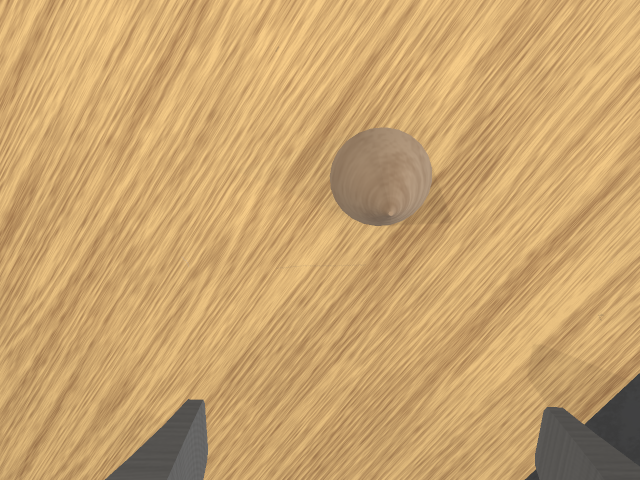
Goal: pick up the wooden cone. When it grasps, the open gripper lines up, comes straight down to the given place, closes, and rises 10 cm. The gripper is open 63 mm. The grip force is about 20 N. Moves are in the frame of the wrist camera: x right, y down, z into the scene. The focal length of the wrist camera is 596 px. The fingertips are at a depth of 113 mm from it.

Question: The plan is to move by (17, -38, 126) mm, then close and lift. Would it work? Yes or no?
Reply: No
